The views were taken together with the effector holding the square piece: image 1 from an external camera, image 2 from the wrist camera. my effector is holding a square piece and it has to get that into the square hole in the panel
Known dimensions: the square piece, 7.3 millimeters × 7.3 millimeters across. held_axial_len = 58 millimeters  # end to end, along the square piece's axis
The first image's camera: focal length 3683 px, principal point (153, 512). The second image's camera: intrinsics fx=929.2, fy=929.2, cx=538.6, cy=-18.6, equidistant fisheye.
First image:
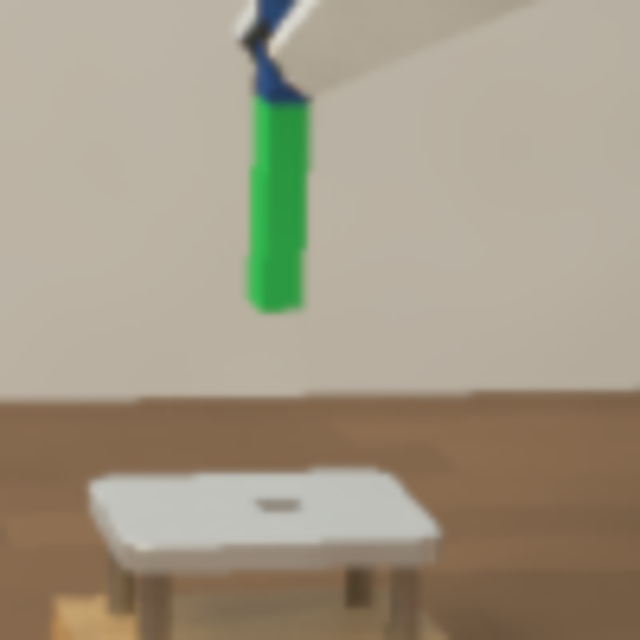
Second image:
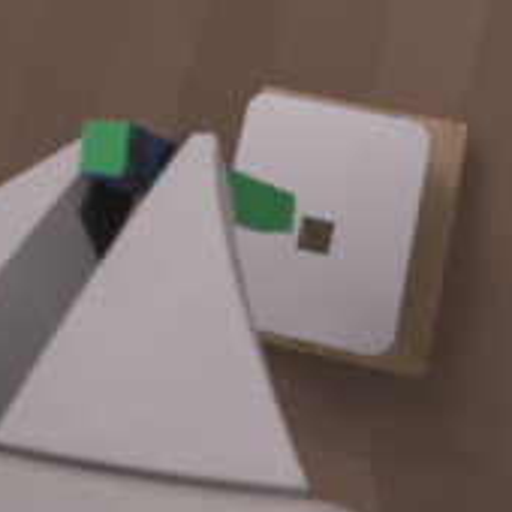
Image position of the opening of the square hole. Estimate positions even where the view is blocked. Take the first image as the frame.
(280, 504)
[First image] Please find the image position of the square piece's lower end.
(274, 304)
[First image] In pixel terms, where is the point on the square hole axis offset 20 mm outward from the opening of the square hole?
(283, 389)
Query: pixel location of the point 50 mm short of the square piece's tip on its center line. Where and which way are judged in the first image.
(285, 13)
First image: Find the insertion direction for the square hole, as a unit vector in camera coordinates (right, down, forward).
[-0.02, 0.96, 0.26]
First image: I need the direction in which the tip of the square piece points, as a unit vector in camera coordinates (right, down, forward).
[-0.02, 0.91, 0.41]
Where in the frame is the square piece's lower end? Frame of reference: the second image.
(276, 213)
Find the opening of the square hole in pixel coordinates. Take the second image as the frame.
(315, 235)
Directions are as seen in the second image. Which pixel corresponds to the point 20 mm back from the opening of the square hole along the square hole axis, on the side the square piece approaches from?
(293, 229)
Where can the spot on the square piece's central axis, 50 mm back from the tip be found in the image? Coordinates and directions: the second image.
(135, 161)
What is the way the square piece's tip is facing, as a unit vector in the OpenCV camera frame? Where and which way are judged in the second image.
[0.13, 0.37, 0.92]
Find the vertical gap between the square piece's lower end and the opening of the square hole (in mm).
34.6 mm
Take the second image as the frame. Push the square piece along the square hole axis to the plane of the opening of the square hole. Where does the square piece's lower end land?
(317, 227)
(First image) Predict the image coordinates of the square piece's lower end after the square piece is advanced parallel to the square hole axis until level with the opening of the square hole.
(269, 505)
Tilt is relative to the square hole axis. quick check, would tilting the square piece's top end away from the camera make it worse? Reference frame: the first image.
no
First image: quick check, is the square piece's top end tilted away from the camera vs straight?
no
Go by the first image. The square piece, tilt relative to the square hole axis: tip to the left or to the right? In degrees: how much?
Left, 1 degree
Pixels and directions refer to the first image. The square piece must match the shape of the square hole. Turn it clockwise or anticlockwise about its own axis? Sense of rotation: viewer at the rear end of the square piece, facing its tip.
Clockwise
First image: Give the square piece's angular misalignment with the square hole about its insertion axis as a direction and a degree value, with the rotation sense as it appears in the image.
anticlockwise 10 deg
